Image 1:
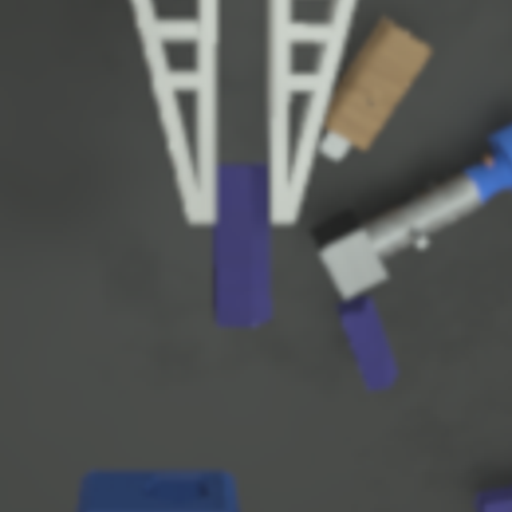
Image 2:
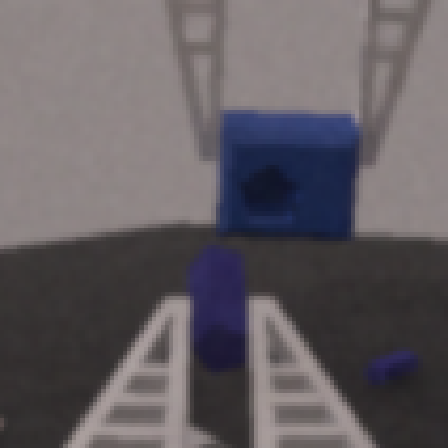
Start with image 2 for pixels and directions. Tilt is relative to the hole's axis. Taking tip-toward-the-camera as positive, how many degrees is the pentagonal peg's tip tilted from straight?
7 degrees
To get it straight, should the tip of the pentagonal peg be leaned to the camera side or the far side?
Lean it 7° to the far side.
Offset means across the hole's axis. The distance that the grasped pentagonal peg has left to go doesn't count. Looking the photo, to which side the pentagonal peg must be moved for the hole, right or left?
Right
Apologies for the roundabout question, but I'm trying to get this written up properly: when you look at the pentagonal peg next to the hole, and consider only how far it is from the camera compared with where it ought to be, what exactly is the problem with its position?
It's too far from the camera
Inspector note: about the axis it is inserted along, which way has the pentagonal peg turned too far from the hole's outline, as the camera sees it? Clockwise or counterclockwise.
counterclockwise
